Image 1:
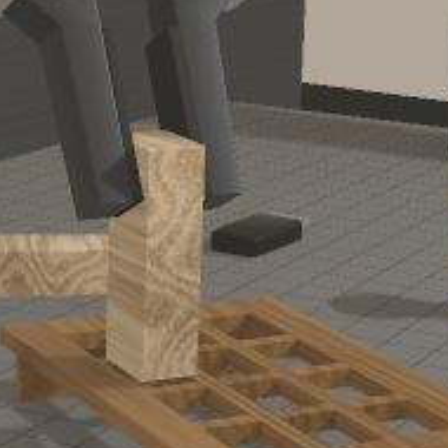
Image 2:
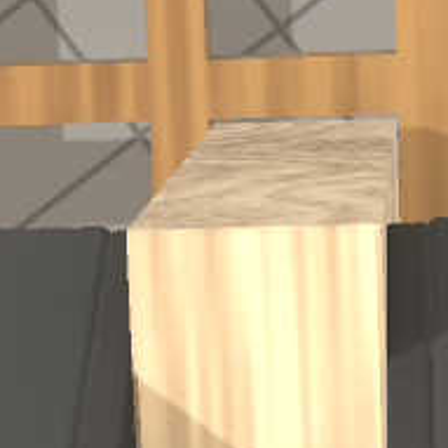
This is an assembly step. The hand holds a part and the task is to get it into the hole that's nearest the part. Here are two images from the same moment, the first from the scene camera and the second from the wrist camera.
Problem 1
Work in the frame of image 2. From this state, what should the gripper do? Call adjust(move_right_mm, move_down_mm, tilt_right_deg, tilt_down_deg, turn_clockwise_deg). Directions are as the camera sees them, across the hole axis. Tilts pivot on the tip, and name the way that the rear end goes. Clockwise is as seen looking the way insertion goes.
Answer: adjust(-0.2, 0.2, 0, 0, 0)
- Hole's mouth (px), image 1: (151, 372)
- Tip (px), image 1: (150, 367)
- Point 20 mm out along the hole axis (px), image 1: (153, 289)
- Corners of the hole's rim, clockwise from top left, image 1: (104, 363), (159, 356), (199, 381), (141, 388)
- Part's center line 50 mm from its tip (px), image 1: (157, 156)
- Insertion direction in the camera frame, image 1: [-0.04, 0.97, 0.24]
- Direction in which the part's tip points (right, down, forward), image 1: [-0.04, 0.97, 0.23]
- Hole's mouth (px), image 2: (307, 247)
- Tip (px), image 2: (309, 248)
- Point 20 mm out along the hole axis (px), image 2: (293, 293)
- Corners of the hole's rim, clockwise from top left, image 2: (208, 119), (397, 113), (405, 375), (219, 379)
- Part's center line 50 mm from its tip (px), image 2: (264, 390)
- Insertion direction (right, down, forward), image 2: [0.06, -0.15, 0.99]
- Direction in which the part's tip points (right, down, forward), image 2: [0.06, -0.15, 0.99]
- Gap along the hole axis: 1.2 mm
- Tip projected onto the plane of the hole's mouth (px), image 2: (310, 246)
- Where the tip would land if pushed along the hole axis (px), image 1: (150, 372)
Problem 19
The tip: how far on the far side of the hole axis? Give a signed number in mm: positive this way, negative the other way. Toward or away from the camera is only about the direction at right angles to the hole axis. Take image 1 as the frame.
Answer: -0.2
